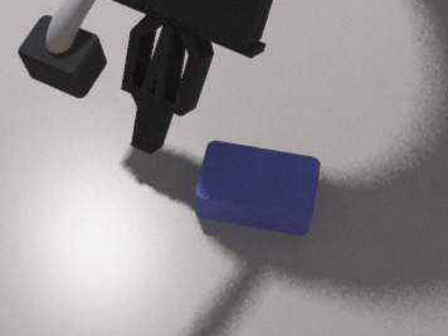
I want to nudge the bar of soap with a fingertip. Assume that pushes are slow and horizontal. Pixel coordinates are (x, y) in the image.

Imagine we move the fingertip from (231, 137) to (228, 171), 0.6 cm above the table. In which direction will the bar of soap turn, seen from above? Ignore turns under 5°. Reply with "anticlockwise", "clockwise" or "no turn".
anticlockwise
